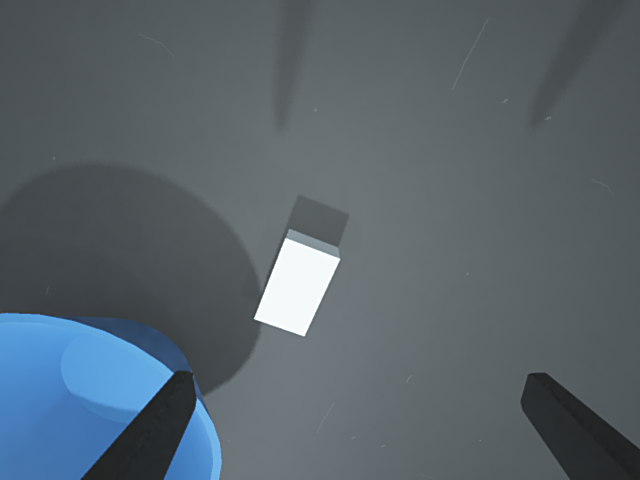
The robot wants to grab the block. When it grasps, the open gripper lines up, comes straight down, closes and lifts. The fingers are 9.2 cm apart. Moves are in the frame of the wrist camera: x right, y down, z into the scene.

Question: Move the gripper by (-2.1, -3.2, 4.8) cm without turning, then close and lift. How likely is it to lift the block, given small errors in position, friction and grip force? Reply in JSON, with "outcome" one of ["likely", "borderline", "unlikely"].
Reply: {"outcome": "likely"}
